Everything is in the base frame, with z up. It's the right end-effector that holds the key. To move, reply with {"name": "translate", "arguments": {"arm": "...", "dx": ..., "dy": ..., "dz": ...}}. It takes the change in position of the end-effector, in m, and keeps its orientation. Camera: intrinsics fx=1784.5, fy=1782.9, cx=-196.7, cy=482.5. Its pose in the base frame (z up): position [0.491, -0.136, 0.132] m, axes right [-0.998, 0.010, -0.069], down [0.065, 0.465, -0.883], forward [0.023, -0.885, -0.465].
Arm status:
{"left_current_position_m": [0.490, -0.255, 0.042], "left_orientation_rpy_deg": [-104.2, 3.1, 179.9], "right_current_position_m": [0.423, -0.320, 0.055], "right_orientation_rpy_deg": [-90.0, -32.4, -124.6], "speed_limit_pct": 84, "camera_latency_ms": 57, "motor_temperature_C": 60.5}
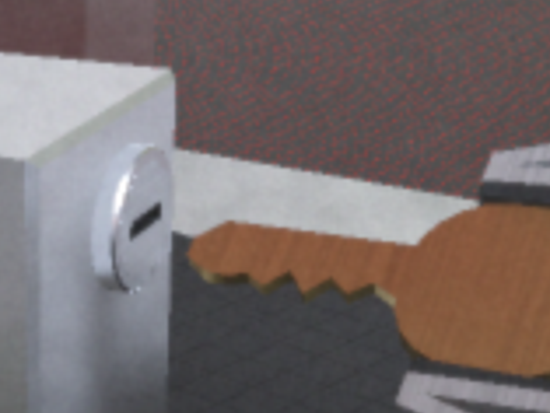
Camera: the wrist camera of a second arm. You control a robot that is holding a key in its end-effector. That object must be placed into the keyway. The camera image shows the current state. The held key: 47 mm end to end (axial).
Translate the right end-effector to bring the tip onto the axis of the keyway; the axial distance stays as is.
{"name": "translate", "arguments": {"arm": "right", "dx": -0.005, "dy": -0.007, "dz": 0.000}}
